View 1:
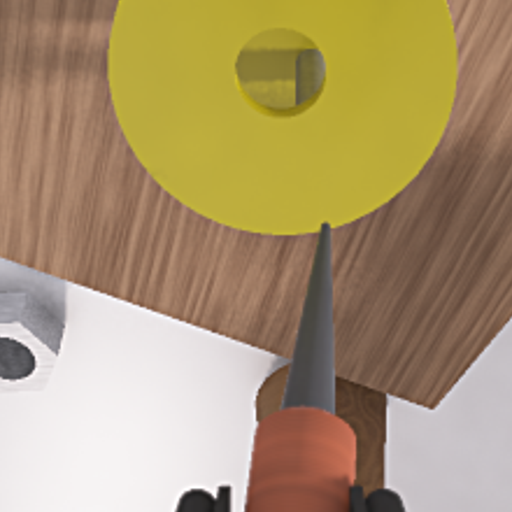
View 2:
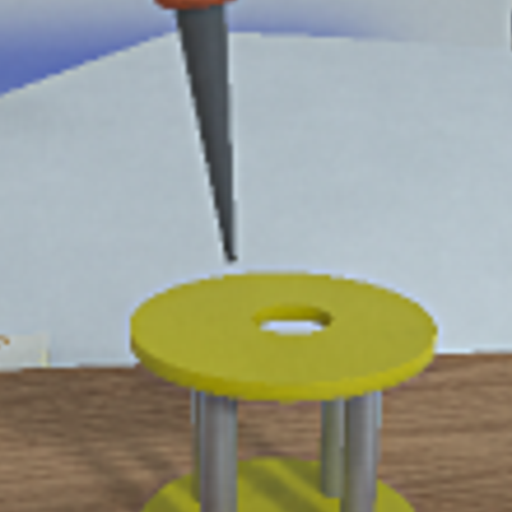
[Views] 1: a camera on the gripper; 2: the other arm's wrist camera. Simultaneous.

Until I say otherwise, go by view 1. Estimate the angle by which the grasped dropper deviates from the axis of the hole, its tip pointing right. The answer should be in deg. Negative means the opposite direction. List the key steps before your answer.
Tip at [325, 226]
30 mm back along its center line: [307, 411]
If it were straight, that would be at [332, 395]
The difference has a component of 24.7 px left
At about 9.41 px/mm, that's 24.7 / 9.41 = 2.6 mm
Its rear end leans asin(2.6 / 30) = 5° that way, so its tip points right
So: +5

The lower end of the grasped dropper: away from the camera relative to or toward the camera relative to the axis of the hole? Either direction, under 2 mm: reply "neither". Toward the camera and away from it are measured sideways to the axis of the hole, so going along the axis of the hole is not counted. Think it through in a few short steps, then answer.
View 1: tip at [325, 226], hole at [280, 74]
View 2: tip at [231, 261], hole at [292, 318]
Let g be the gap along the axis, d the offset away from view 1's camera, and s the offset to the right in view 1
s ≈ 5.3 mm
In view 1 it looks 17.3 mm out along the axis: 0.45 g + 0.89 d - 0.04 s = 17.3
In view 2 it looks 7.1 mm out along the axis: 0.93 g - 0.21 d - 0.29 s = 7.1
Solving: g = 12.3 mm, d = 13.4 mm
So: away

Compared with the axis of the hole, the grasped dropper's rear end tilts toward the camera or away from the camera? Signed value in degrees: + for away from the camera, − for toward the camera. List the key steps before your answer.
If it were straight, the grasped dropper would be seen about 35° from end-on
It's seen about 40° from end-on
Its rear end leans 40 - 35 = 5° away from the camera, so its tip points toward the camera
So: +5

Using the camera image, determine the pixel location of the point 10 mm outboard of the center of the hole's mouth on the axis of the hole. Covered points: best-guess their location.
[279, 116]

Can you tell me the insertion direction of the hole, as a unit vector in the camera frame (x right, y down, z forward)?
[0.00, -0.77, 0.63]

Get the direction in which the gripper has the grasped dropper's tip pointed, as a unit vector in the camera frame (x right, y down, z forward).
[0.09, -0.82, 0.56]

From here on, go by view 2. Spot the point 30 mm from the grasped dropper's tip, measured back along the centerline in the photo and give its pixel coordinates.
[202, 27]

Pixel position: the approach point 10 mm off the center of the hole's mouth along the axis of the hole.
[293, 250]

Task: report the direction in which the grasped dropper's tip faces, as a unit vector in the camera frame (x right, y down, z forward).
[0.11, 0.91, 0.41]

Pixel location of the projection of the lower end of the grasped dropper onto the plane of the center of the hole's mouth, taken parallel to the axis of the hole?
[231, 349]

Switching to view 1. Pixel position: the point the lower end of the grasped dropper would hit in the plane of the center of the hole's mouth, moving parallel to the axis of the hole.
[323, 172]
